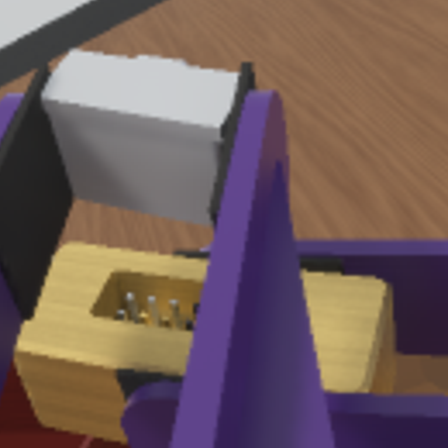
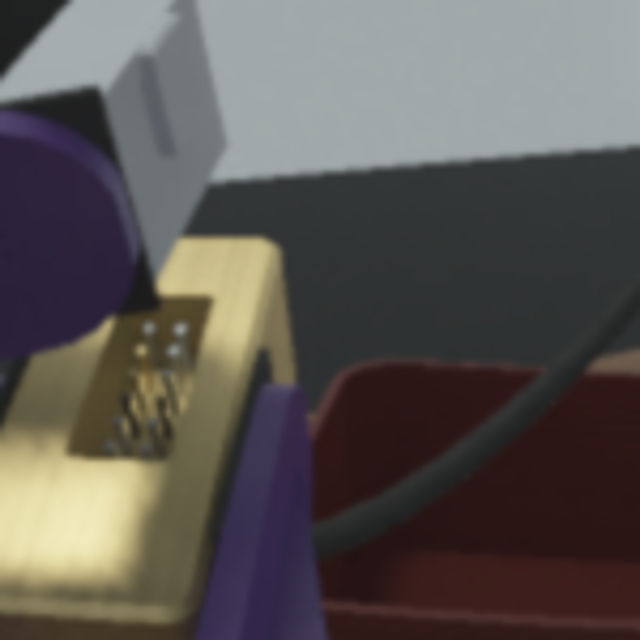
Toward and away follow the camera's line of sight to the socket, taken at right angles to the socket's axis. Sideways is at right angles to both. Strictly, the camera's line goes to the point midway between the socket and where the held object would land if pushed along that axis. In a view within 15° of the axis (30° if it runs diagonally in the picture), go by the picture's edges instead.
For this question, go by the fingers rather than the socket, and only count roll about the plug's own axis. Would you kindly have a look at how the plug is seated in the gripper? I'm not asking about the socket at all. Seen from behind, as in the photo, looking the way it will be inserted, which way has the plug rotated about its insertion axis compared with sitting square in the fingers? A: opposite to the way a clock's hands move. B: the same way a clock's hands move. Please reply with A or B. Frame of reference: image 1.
B

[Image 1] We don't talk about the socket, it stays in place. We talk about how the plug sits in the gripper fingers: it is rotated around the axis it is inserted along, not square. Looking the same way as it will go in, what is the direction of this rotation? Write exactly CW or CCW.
CW

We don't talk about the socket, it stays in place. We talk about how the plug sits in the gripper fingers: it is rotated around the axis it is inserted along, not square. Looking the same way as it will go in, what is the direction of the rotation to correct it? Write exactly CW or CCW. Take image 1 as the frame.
CCW

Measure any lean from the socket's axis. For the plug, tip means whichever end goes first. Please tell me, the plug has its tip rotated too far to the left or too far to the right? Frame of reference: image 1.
Too far to the right.

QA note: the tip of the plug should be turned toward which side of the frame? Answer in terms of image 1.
Left

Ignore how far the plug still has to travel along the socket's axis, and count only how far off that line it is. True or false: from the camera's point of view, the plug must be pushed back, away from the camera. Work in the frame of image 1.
False

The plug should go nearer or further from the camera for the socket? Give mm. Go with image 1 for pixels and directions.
Nearer, 2.3 mm.

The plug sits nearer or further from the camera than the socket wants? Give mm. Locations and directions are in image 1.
Further, 2.3 mm.

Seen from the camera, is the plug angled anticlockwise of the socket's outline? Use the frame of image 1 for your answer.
No

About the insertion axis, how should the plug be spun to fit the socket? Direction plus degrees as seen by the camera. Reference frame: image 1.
CCW 6°

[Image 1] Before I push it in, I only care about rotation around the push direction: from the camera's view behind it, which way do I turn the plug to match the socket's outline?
Counterclockwise

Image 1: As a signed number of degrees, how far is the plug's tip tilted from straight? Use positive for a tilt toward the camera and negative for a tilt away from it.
-5°

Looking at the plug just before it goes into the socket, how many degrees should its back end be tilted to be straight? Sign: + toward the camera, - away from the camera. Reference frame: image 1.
-5°

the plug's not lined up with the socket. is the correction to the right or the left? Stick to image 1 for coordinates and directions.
to the left

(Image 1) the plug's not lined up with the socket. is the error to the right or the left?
to the right
